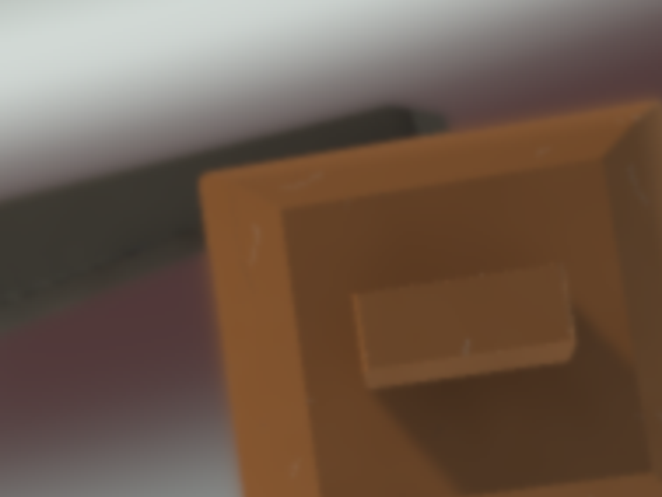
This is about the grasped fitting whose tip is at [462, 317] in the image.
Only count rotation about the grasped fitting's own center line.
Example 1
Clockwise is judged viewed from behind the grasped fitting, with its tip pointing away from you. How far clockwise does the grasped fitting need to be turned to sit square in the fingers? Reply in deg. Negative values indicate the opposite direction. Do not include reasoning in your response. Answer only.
8

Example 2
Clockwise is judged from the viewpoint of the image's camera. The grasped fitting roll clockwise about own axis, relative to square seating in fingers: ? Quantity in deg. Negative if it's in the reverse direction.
8

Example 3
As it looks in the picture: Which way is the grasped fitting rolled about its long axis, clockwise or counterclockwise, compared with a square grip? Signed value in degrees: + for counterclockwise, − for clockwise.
-8

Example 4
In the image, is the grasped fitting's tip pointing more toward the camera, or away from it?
toward

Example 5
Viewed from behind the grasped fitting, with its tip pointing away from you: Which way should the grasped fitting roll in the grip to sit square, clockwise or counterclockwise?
clockwise
